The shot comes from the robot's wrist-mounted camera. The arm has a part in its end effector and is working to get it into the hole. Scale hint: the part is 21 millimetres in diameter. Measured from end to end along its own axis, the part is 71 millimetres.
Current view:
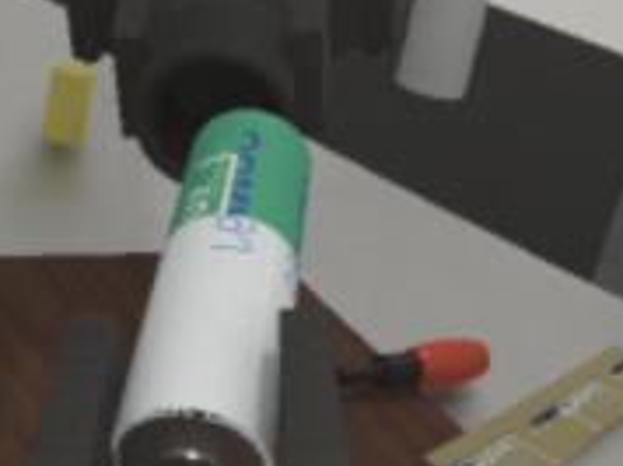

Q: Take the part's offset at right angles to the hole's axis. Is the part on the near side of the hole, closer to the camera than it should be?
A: Yes

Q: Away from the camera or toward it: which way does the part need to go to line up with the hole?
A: away

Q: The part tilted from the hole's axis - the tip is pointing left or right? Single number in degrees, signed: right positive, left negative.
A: +5

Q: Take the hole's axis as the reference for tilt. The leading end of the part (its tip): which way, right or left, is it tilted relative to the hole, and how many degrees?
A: Right, 5°

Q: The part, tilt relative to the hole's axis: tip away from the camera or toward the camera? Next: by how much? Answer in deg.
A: Toward, 3°

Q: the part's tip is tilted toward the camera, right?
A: yes
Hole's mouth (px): (213, 124)
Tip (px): (251, 160)
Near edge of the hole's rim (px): (218, 67)
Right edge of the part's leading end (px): (310, 167)
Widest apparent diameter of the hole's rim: 128 px
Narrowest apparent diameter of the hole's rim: 110 px
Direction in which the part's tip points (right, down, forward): [0.10, -0.42, 0.90]
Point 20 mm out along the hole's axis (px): (207, 181)
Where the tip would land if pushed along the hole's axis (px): (253, 119)
